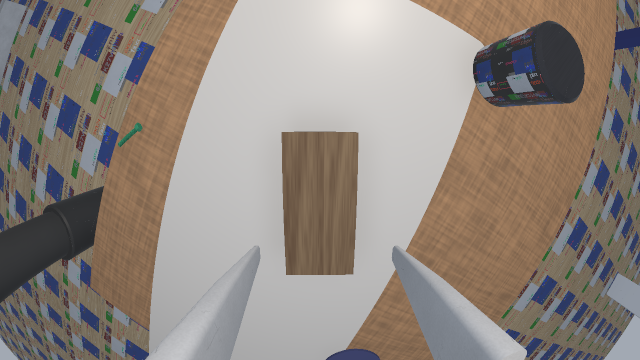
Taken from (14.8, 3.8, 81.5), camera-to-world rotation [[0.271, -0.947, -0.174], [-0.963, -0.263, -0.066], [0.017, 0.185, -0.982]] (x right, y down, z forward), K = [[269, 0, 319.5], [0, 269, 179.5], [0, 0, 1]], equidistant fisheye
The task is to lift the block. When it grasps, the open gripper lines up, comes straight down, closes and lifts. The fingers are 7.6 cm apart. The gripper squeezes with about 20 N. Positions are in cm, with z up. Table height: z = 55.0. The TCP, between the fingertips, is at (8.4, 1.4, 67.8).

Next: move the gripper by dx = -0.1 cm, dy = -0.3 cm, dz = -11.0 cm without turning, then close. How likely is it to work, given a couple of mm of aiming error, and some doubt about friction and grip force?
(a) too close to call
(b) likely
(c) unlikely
a
